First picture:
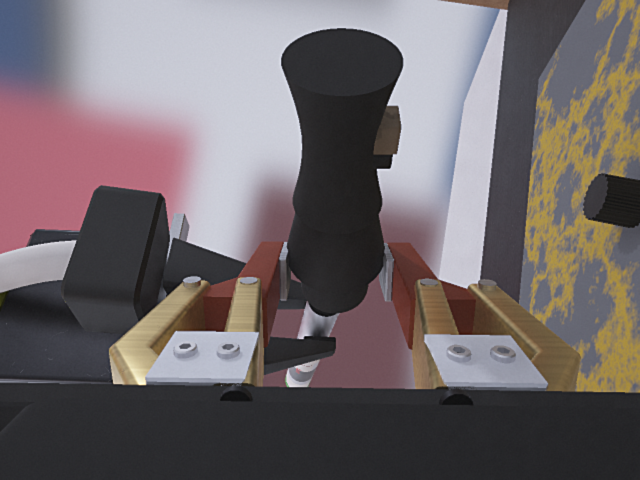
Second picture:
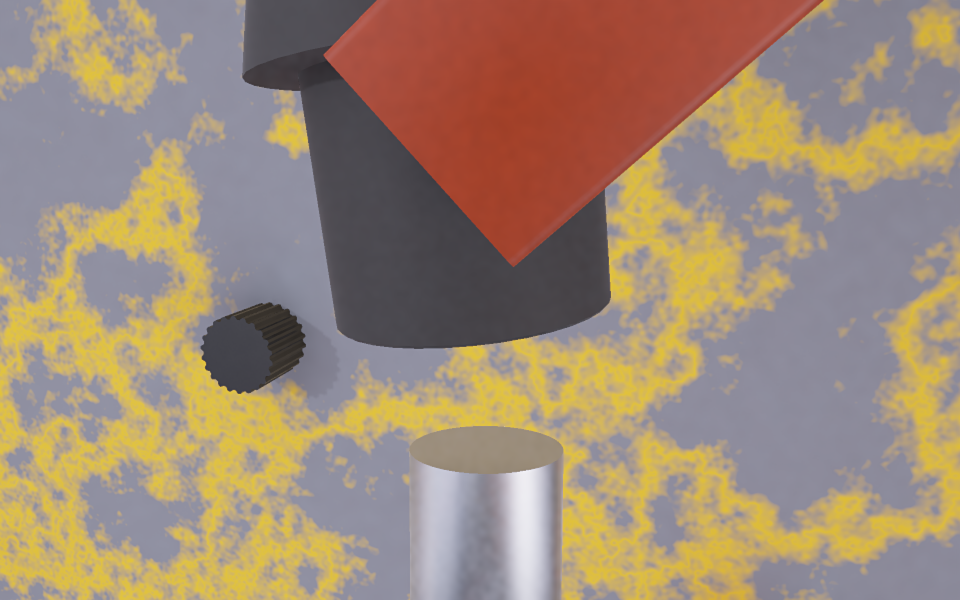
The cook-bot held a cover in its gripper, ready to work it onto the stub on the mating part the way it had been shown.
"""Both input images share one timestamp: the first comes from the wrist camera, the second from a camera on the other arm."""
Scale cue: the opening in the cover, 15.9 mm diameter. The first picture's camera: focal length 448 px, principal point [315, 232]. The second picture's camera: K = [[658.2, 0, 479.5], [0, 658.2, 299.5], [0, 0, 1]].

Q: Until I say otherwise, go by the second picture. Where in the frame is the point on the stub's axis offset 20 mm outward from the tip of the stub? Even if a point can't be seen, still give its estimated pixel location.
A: [487, 237]
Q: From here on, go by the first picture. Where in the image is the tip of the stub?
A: [325, 299]
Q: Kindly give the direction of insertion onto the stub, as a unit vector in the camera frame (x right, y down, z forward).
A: [-0.12, 0.52, 0.84]
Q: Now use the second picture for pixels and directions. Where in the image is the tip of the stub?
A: [486, 447]
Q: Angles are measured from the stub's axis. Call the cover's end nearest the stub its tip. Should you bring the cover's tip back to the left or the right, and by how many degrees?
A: The left, 6°
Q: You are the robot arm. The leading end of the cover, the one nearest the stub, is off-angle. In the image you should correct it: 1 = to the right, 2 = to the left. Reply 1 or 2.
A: 2
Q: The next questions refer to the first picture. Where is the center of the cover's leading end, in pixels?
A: [334, 283]
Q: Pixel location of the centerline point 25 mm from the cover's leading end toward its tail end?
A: [335, 245]
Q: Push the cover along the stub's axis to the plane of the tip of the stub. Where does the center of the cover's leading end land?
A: [329, 297]
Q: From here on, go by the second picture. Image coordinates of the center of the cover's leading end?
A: [473, 307]
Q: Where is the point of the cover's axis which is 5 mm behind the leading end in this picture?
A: [468, 256]
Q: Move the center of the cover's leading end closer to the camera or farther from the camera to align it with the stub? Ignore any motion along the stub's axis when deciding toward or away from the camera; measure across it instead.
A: closer
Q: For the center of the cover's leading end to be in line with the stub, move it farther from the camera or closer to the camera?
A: closer
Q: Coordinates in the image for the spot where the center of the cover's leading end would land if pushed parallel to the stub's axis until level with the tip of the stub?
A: [473, 441]
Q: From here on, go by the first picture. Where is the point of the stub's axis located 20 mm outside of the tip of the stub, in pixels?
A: [332, 278]
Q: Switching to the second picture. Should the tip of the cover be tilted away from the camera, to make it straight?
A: No
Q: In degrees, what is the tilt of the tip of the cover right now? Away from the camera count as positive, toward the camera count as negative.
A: +8°
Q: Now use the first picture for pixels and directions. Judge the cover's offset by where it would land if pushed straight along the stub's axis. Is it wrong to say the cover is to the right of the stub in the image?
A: No
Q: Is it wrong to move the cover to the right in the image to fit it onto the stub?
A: Yes
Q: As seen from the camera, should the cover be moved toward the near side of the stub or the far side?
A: near
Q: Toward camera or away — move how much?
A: 2 mm toward the camera.
